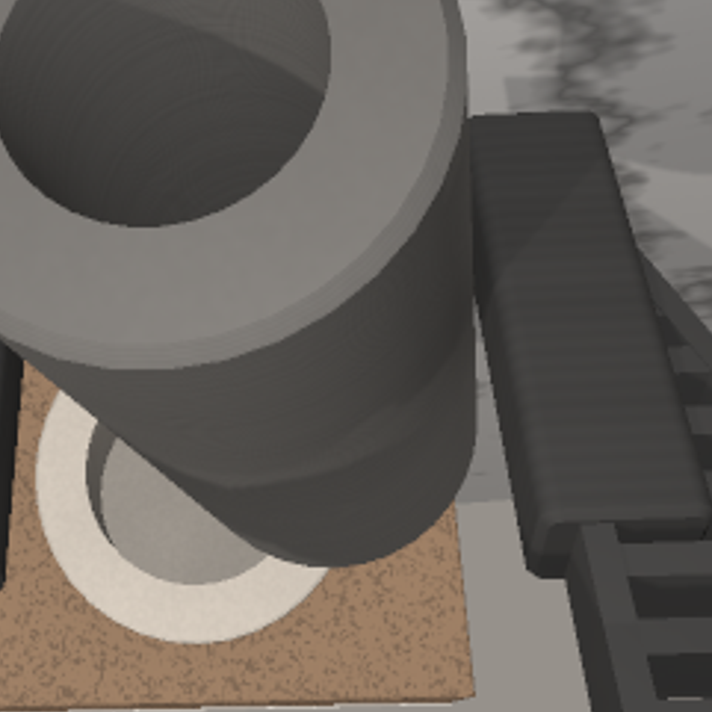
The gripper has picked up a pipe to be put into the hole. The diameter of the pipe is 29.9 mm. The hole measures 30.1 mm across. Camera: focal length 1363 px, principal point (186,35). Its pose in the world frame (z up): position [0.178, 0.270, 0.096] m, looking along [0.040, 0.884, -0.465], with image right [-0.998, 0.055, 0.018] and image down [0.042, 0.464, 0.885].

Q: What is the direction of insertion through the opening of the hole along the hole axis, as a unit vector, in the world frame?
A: [0.00, 1.00, 0.00]
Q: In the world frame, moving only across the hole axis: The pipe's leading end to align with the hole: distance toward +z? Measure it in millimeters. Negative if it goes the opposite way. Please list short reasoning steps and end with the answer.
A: Move to the right ≈ -15.7 mm, along [-1.00, 0.00, 0.02]
Move toward the bottom of the picture ≈ -4.0 mm, along [0.02, 0.00, 1.00]
z: -15.7 × 0.02 + -4.0 × 1.0 = -4.3 mm
Final answer: -4.3
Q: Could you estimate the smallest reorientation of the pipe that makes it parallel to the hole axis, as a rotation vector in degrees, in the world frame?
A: [0, 0, -8]
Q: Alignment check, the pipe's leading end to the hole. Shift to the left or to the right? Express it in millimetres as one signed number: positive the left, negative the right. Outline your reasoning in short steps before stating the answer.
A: Tip at (325,409), hole at (194,467)
Gap along the axis ≈ 53.4 mm
Pushed straight in, it lands at (311,496)
Its miss has a component of 116.0 px to the right
Scale that way ≈ 7.38 px/mm
Offset = 116.0 / 7.38 = 15.7 mm
Final answer: 15.7
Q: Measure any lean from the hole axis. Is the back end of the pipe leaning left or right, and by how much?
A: Left, 8°
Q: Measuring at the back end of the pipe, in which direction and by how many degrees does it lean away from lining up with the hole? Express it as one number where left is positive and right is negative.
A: +8°
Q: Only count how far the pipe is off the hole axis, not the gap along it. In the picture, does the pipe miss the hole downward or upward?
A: It misses downward in the picture.
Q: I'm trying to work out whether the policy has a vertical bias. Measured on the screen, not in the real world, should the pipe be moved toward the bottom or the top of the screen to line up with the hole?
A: Top
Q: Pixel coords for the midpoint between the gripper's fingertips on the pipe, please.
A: (243,159)
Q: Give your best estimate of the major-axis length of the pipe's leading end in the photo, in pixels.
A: 303 px
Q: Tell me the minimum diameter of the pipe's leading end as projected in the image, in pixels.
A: 297 px
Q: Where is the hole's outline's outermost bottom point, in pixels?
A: (195,584)
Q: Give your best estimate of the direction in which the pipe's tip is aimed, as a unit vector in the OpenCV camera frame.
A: [0.19, 0.45, 0.87]
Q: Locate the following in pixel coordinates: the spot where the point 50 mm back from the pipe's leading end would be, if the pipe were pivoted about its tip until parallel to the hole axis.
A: (351,245)
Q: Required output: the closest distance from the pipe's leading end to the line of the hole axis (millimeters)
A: 16.2 mm
